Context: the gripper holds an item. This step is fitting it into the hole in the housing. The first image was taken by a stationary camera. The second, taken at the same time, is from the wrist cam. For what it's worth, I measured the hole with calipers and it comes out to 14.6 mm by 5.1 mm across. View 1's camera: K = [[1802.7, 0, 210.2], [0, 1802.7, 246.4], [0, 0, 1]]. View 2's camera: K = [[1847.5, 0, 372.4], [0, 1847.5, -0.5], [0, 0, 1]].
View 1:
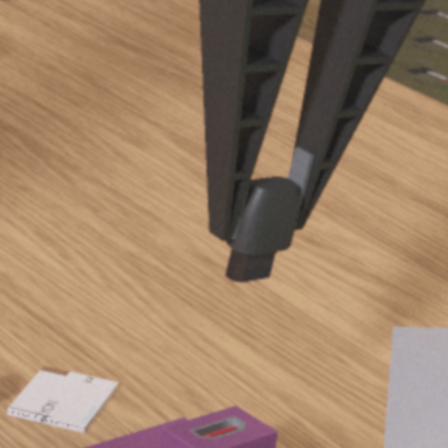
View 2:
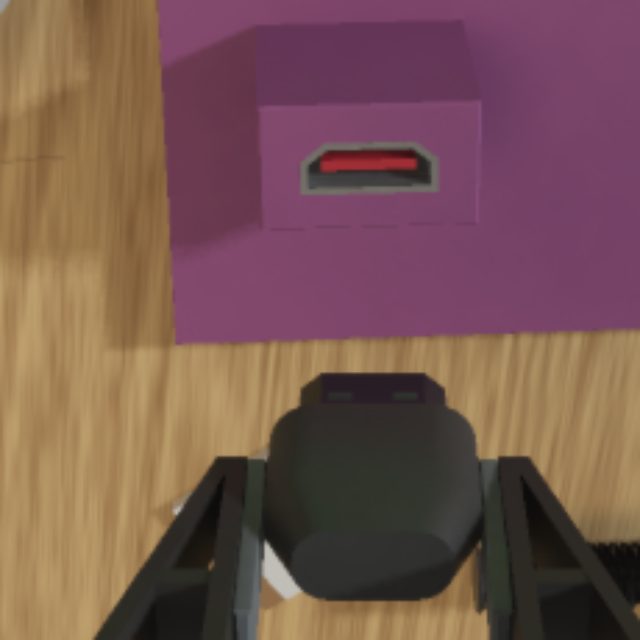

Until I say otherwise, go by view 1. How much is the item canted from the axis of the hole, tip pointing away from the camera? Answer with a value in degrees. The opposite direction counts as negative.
+1

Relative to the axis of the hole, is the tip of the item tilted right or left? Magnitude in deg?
Left, 6°

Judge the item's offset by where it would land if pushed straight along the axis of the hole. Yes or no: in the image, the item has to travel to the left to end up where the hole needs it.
Yes
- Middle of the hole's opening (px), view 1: (220, 428)
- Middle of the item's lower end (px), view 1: (250, 277)
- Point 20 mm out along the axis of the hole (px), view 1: (229, 360)
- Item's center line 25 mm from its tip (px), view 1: (272, 188)
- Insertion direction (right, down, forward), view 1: [-0.12, 0.92, 0.38]
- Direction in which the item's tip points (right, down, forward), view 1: [-0.21, 0.90, 0.39]
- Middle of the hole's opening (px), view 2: (369, 168)
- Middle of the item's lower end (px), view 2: (372, 391)
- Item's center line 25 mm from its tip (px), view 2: (372, 556)
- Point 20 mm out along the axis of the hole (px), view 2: (380, 261)
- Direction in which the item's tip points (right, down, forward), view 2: [0.00, -0.36, 0.93]
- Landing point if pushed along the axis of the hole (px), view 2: (350, 162)
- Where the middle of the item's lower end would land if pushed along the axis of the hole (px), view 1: (229, 428)
